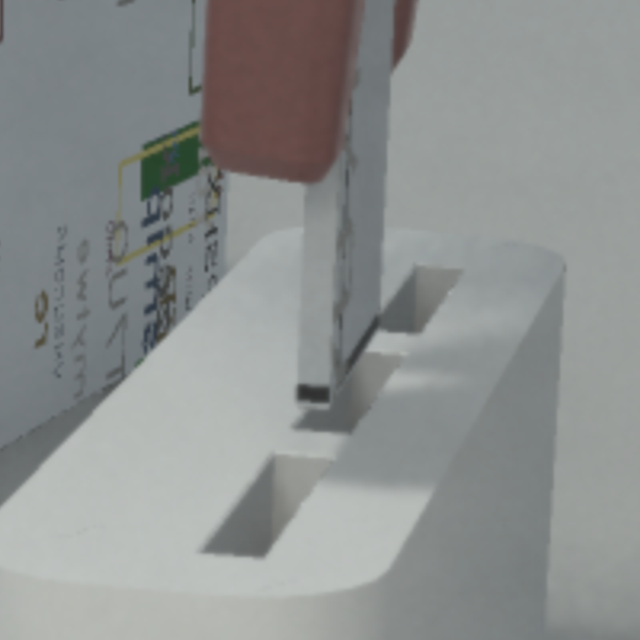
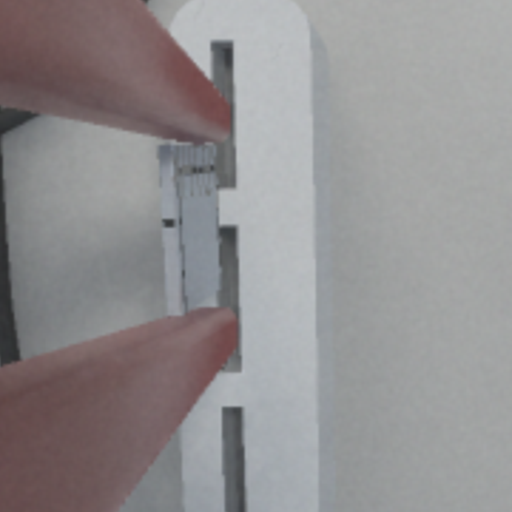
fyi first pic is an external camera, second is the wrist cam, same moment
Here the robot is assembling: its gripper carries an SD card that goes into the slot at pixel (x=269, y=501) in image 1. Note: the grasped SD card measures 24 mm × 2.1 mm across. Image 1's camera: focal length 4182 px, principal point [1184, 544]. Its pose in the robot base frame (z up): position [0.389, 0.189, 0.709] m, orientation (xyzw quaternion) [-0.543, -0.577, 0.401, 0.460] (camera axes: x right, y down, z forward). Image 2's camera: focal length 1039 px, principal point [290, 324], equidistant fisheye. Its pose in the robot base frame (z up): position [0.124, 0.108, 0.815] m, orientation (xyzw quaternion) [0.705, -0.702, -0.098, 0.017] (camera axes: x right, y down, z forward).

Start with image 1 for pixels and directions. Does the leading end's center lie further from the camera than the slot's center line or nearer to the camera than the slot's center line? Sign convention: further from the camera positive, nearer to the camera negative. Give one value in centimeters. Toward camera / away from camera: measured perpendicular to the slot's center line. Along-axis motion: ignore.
1.68
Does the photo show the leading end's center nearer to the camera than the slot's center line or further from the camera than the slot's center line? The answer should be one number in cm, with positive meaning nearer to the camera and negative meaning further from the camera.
-1.68
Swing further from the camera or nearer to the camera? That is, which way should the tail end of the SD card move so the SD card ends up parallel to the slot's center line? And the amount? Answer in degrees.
0°
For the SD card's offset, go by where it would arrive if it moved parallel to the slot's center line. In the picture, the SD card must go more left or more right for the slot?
More left
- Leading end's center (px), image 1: [339, 368]
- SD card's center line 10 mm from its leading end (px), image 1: [345, 222]
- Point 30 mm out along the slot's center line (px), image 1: [288, 32]
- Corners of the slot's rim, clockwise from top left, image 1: [275, 450], [333, 455], [262, 557], [198, 552]
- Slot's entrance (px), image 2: [223, 115]
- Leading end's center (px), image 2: [212, 217]
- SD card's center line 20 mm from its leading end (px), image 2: [187, 225]
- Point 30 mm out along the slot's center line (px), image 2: [186, 107]
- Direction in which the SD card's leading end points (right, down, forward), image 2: [0.11, -0.16, 0.98]
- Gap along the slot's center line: 0.49 cm
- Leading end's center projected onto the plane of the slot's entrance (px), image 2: [218, 215]
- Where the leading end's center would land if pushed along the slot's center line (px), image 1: [335, 439]
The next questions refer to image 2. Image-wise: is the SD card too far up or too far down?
Too far down
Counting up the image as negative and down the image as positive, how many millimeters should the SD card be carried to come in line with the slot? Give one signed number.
-17.3 mm
